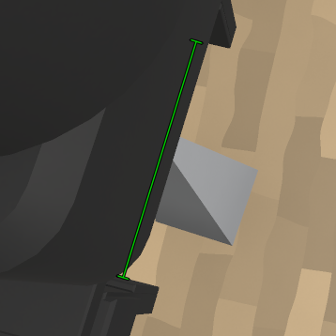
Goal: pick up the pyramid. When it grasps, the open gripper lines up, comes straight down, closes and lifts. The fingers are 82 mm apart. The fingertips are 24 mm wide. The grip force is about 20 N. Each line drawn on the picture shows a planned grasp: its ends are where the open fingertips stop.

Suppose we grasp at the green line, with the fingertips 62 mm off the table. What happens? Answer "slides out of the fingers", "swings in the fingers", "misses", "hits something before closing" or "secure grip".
secure grip
